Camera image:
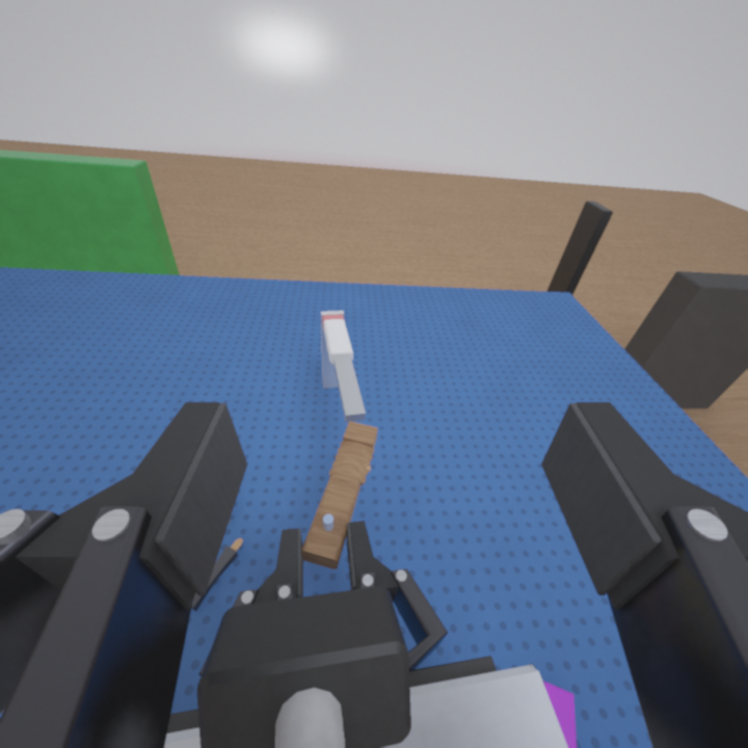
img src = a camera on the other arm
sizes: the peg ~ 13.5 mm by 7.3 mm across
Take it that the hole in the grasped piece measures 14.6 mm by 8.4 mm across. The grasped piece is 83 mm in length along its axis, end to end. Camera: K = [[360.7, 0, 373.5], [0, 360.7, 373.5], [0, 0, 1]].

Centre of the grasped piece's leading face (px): (363, 430)
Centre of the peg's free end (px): (355, 417)
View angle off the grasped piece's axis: 52 deg
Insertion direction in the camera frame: [-0.21, -0.65, 0.73]
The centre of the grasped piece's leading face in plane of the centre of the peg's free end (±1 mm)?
No
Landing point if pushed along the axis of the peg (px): (360, 418)
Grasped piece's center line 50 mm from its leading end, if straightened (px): (380, 500)
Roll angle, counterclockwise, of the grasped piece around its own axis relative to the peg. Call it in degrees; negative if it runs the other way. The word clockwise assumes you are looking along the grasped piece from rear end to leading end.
1
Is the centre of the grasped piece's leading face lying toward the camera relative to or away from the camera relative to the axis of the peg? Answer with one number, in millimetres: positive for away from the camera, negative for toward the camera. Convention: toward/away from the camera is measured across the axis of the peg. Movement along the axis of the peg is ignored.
2.2
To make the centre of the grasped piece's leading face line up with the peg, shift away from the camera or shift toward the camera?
Toward
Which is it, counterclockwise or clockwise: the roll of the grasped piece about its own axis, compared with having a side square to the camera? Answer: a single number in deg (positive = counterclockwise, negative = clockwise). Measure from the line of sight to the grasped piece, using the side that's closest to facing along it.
9
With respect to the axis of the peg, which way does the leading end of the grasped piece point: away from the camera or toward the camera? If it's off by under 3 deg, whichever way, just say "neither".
Away
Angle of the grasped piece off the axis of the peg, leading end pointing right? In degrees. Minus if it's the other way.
26
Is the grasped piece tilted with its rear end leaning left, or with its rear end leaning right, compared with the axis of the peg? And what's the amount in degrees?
Left, 26 deg
